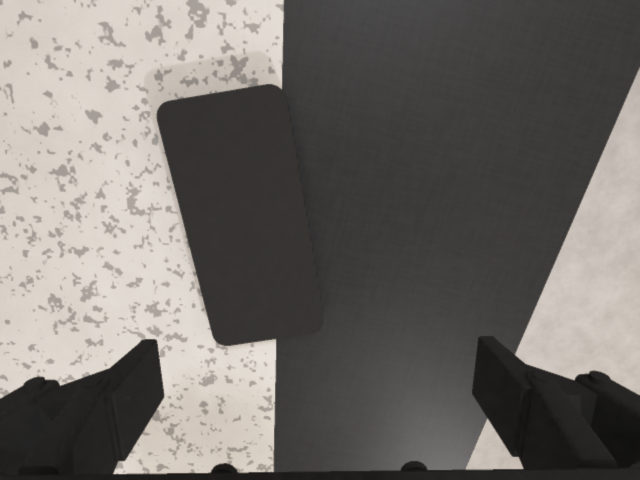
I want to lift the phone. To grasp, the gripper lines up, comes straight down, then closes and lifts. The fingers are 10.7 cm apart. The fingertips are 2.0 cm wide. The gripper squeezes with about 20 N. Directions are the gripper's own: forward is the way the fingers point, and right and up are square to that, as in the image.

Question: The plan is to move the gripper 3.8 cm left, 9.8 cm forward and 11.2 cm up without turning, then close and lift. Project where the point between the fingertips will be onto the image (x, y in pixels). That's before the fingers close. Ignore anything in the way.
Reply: [244, 72]

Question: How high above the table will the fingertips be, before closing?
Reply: 0.5 cm

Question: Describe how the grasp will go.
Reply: It slips out as the fingers close.
